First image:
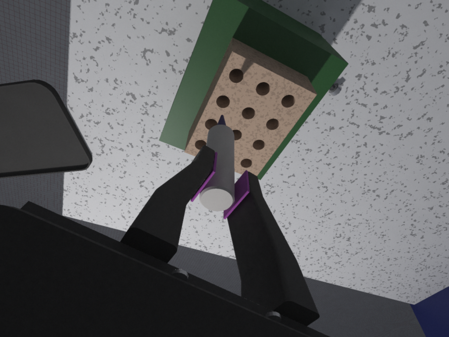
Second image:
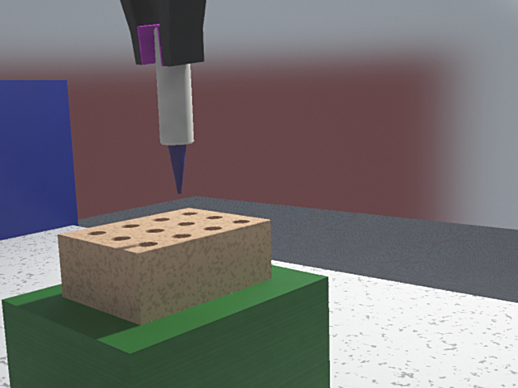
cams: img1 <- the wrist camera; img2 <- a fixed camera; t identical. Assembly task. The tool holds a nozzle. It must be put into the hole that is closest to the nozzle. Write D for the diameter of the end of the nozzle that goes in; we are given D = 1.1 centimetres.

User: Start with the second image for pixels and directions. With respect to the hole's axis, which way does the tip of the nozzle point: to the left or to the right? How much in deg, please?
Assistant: 0°
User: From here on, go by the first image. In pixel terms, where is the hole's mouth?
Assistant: (223, 101)
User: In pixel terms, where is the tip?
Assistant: (222, 116)
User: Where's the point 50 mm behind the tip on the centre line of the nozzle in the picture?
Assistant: (219, 153)
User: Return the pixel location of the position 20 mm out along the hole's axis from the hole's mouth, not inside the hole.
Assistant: (222, 112)
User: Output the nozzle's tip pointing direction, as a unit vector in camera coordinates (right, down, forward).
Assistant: [0.03, -0.63, 0.77]
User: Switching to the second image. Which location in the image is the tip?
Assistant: (179, 193)
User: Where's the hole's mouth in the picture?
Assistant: (181, 236)
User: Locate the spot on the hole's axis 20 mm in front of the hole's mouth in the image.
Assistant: (179, 202)
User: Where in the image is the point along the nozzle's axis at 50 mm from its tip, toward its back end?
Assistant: (175, 106)
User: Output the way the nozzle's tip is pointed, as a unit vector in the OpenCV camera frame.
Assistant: [0.03, 0.99, 0.16]
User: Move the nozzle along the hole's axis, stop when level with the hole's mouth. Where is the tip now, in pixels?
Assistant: (181, 235)
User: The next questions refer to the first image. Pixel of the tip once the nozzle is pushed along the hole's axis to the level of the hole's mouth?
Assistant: (222, 102)
